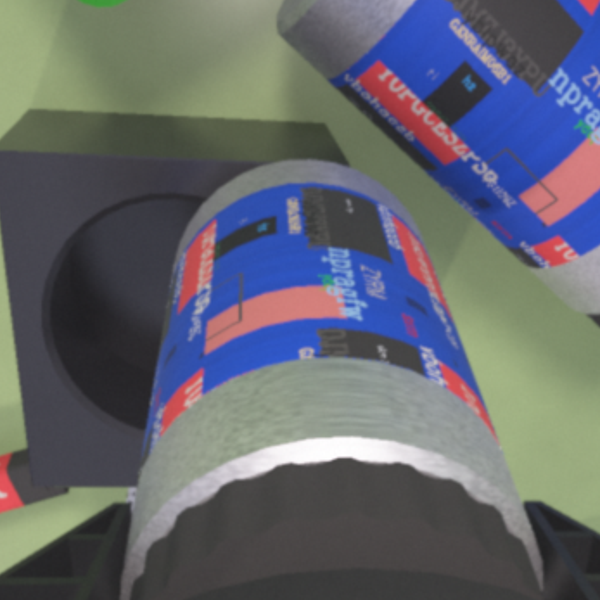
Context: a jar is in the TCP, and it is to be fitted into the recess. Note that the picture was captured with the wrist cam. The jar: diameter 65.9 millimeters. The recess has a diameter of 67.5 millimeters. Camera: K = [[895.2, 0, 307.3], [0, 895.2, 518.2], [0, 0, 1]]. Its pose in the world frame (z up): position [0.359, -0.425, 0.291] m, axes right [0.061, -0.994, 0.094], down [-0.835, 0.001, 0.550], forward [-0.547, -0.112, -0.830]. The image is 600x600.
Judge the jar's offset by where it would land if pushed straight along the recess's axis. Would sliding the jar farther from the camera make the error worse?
No
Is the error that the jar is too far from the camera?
No
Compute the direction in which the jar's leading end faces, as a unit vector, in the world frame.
[0.10, -0.04, -0.99]
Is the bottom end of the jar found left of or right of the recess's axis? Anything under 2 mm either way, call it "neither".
Right
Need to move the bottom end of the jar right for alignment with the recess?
No
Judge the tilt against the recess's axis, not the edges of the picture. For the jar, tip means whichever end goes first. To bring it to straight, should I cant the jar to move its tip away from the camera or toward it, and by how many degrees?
Tip away from the camera, 6°
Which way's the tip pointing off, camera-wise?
Toward the camera.
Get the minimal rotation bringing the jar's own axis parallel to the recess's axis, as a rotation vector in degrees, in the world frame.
[2, 6, 0]
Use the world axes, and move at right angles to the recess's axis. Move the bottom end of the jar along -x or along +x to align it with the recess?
-x
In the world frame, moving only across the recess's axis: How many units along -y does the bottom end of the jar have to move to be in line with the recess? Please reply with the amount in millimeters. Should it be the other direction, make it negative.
-32.5
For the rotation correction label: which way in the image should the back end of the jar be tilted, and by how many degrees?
Right, 3°
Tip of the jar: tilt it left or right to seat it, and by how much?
Left by 3°
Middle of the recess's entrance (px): (177, 329)
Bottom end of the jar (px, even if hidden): (301, 287)
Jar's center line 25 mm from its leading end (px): (306, 333)
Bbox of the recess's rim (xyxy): [49, 202, 300, 438]
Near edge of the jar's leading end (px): (297, 165)
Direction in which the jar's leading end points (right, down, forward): [-0.05, -0.63, 0.77]
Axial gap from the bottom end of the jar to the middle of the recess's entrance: 7.5 mm
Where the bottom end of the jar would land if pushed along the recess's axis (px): (299, 278)
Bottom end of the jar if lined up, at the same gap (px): (176, 339)
